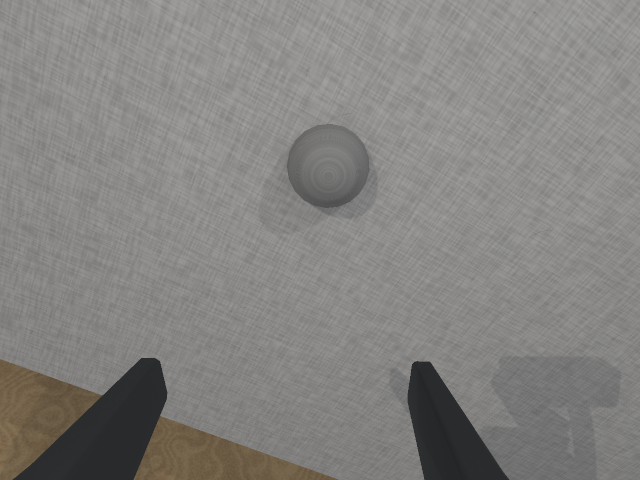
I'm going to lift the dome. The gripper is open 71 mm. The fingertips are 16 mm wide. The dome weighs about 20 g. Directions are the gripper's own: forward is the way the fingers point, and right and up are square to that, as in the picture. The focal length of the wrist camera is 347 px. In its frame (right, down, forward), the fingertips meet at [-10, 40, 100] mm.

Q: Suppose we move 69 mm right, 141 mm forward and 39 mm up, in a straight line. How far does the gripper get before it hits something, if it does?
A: About 130 mm
